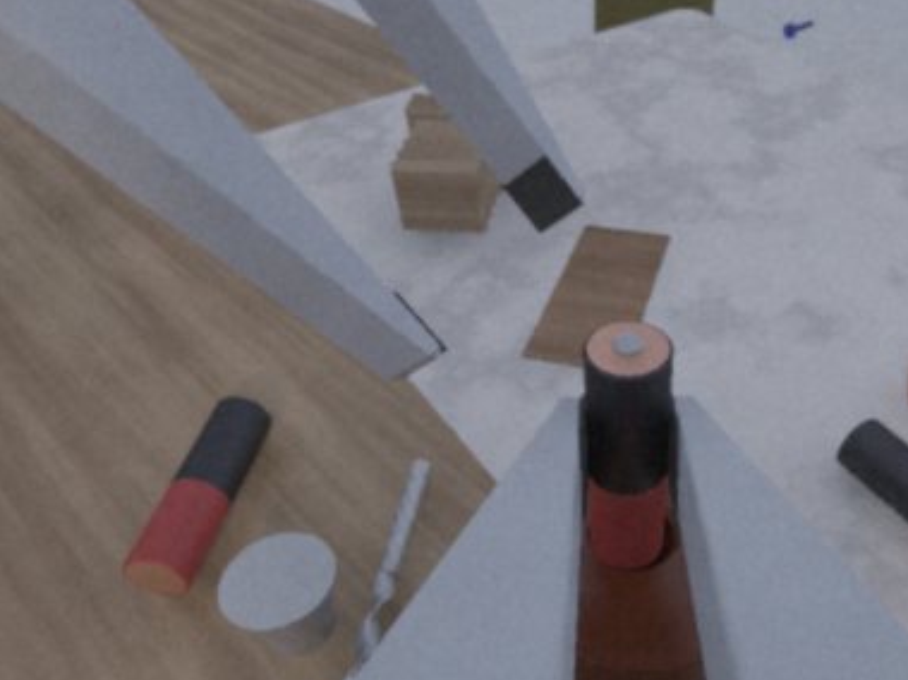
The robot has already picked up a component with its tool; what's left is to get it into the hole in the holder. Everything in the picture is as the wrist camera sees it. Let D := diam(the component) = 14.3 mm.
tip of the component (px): [626, 540]
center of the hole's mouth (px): [634, 531]
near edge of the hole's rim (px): [633, 566]
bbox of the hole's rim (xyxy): [593, 499, 674, 566]
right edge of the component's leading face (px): [662, 540]
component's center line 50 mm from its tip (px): [628, 347]
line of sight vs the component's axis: 36.3°
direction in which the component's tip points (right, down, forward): [0.01, 0.72, 0.70]
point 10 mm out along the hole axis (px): [634, 500]
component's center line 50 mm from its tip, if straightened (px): [627, 349]
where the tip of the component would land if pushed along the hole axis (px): [626, 540]
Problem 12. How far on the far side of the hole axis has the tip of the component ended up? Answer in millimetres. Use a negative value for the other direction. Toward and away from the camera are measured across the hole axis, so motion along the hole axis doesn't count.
-2.2
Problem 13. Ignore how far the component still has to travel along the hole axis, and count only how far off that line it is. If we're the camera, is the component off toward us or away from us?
toward us
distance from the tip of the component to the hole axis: 2.7 mm
